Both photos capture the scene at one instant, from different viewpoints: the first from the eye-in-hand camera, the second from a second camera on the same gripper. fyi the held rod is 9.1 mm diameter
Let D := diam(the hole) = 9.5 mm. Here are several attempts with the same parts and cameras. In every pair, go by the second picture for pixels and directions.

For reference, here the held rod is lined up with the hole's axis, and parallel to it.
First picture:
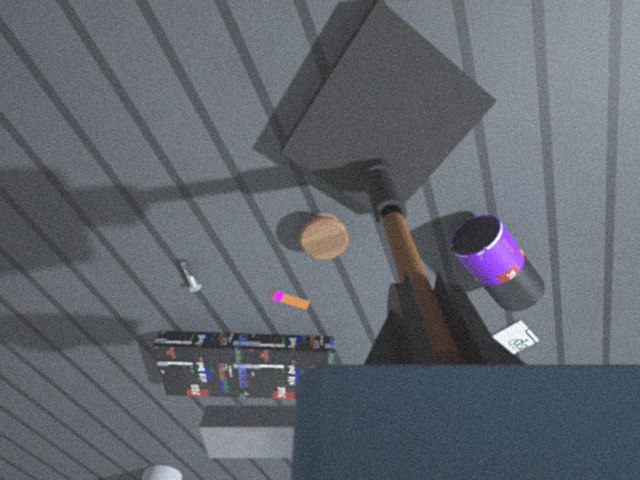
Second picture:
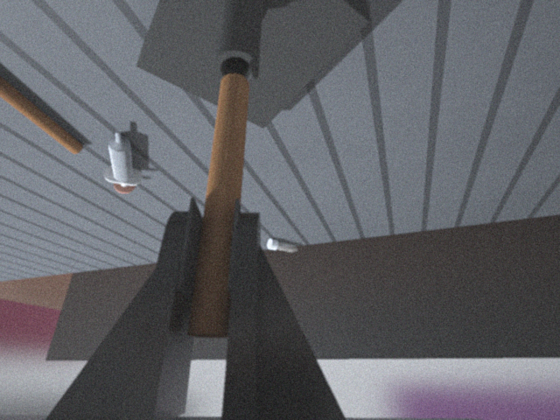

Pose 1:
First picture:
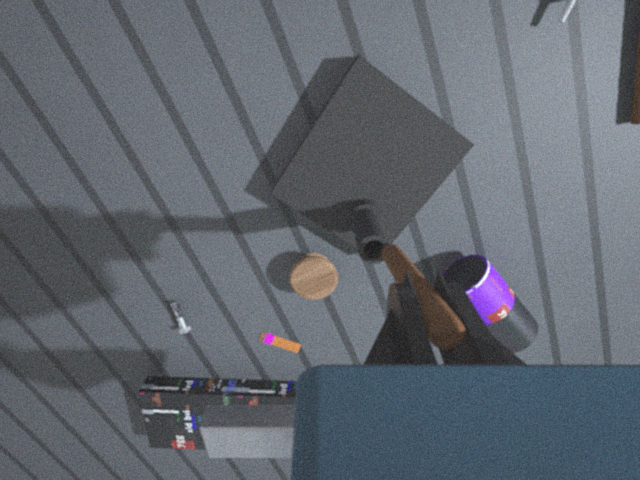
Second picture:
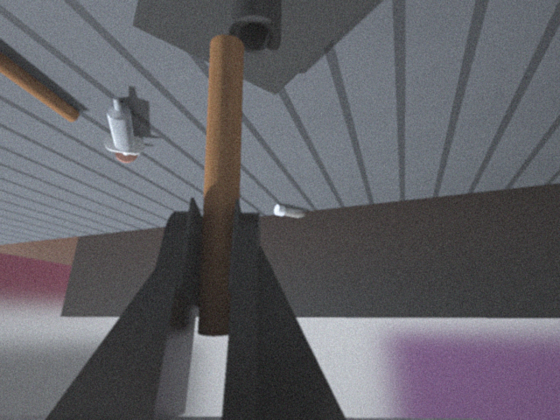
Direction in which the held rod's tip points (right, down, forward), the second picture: [0.01, -0.99, 0.15]
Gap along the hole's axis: 3.3 mm
